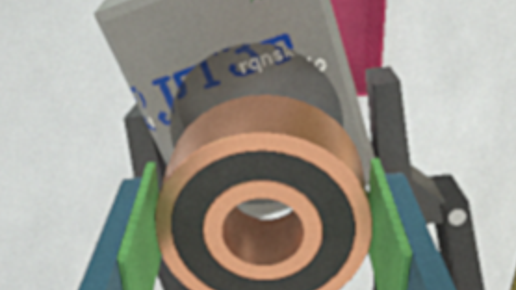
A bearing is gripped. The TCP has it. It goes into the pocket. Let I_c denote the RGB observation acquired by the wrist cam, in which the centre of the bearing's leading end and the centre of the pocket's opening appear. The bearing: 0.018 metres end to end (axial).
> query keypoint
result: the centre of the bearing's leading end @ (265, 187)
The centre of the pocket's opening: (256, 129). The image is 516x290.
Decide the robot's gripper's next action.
Tilt the bearing's tail end 3° right, pivoting on its leading end. Move the bearing 2.1 mm left and 2.6 mm closer to the camera. Then guide it straight in.

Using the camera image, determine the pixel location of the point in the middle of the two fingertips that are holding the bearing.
(263, 200)

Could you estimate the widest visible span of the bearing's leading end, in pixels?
195 px

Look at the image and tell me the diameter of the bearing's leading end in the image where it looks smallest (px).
169 px

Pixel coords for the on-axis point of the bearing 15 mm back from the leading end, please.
(263, 224)

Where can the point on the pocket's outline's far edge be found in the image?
(257, 204)

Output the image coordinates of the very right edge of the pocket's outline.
(343, 128)

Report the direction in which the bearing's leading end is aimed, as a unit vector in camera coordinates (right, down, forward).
[0.04, -0.57, 0.82]

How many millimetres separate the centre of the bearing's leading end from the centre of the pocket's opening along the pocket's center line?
25.8 mm

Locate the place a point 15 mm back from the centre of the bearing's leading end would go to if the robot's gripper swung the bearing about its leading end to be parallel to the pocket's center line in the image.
(266, 223)

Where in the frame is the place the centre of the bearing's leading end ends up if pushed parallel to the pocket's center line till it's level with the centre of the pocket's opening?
(264, 139)
